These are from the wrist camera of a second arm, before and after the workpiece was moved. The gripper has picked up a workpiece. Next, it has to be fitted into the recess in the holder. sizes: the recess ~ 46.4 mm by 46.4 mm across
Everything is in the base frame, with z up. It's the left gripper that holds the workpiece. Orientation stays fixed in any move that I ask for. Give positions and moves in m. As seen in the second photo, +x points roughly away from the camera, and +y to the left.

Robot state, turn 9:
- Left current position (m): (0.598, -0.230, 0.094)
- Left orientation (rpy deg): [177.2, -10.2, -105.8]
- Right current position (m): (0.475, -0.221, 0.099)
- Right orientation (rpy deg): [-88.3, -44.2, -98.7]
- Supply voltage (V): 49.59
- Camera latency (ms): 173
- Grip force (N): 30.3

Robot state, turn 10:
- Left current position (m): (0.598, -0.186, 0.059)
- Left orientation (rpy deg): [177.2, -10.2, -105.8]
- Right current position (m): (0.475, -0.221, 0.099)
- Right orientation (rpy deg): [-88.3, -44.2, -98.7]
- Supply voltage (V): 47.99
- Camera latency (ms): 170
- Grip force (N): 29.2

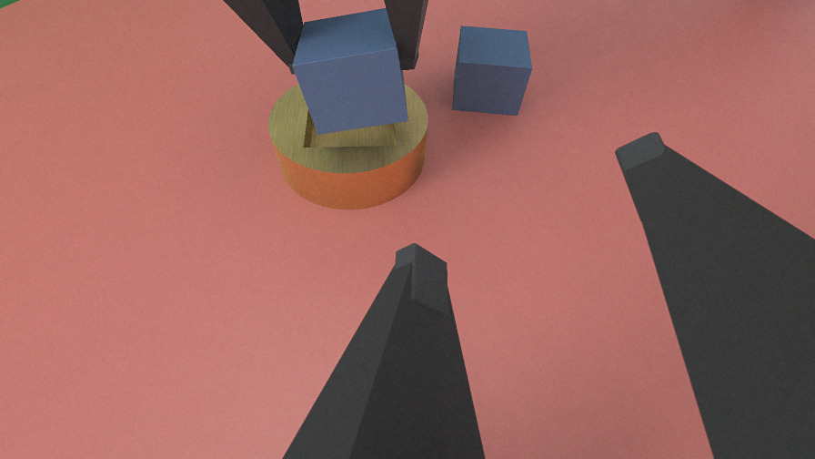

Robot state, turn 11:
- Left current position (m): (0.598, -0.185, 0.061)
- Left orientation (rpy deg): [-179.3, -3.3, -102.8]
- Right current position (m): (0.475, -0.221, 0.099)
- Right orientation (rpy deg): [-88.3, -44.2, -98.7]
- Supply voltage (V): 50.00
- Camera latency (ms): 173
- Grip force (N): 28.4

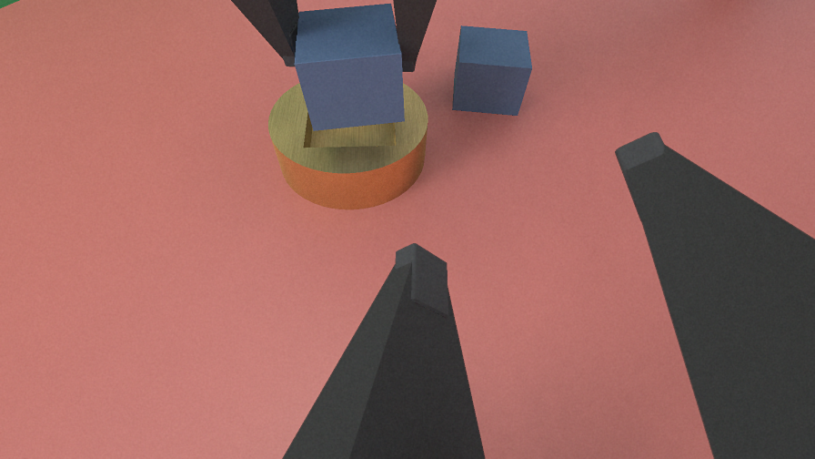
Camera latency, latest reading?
173 ms
